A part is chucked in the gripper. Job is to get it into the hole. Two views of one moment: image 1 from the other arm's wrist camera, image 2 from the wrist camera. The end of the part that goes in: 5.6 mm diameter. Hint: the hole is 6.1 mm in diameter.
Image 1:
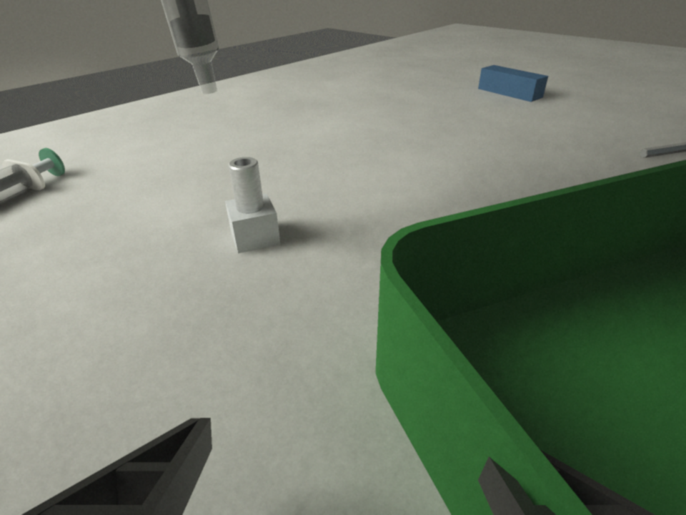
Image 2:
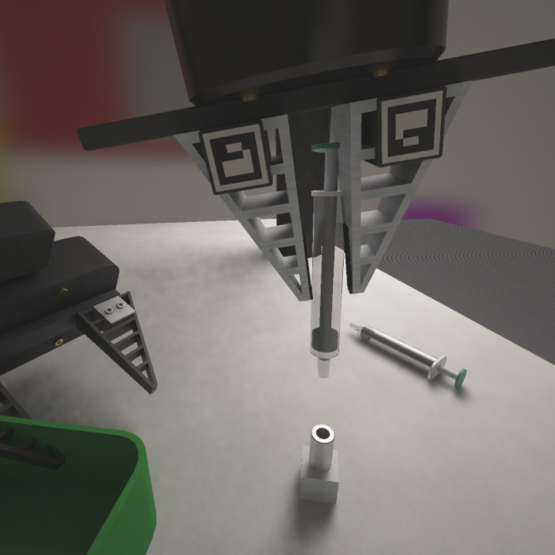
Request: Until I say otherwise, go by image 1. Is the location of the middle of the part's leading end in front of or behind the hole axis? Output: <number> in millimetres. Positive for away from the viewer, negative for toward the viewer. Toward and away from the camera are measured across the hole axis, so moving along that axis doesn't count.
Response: -2.3
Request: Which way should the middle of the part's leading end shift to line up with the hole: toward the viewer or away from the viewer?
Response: away
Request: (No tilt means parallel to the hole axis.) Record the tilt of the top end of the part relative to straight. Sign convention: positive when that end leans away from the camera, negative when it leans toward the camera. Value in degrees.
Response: -3°
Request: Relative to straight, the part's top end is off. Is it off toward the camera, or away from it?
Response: toward
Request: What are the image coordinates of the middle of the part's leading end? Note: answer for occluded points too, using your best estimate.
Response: [209, 91]
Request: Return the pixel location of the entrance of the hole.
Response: [243, 162]
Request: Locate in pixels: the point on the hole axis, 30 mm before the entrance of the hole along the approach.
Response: [228, 69]
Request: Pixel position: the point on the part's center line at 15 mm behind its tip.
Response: [194, 37]
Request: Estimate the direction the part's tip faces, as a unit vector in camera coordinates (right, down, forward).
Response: [0.09, 0.76, 0.64]
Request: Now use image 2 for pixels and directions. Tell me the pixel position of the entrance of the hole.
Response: [322, 433]
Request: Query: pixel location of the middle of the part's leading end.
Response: [323, 375]
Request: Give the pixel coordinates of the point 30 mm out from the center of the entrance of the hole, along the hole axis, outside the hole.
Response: [328, 375]
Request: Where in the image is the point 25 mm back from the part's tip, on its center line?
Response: [325, 320]
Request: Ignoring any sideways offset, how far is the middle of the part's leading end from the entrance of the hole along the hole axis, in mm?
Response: 24.7 mm
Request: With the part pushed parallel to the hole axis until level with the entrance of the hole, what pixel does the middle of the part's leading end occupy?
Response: [319, 420]
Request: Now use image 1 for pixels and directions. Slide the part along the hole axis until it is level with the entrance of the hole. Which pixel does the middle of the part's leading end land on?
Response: [224, 167]
